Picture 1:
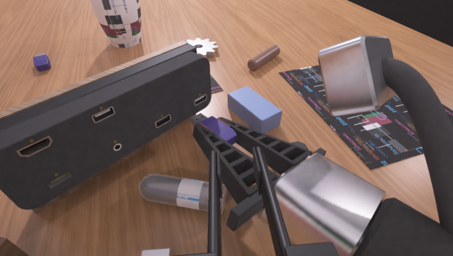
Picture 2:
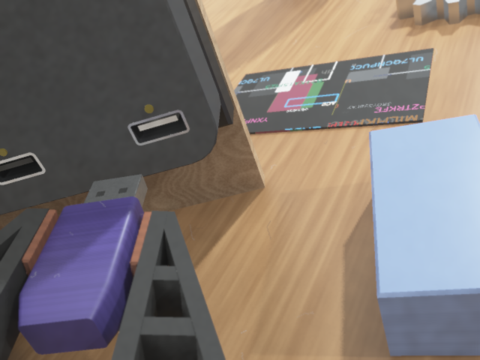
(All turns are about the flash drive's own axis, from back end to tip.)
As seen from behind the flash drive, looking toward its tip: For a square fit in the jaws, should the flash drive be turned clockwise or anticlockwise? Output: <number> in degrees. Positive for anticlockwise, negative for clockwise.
-12
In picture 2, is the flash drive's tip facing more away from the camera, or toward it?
away
